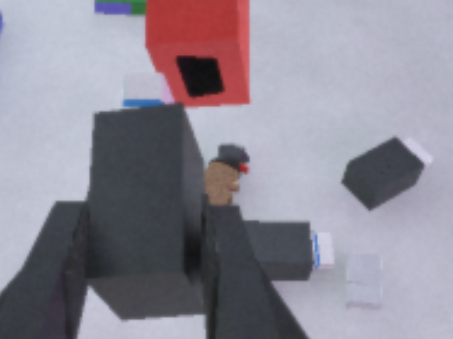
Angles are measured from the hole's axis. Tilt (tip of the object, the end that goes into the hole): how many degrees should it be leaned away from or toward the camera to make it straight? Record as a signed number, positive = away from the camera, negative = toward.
-9°
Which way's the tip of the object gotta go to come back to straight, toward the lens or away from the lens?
Toward
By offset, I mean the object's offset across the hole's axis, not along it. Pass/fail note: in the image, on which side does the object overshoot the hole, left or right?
Left
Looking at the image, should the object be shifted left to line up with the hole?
No
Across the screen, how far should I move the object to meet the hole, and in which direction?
9.2 mm to the right
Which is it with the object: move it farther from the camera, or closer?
Move it farther from the camera, 2.6 mm.
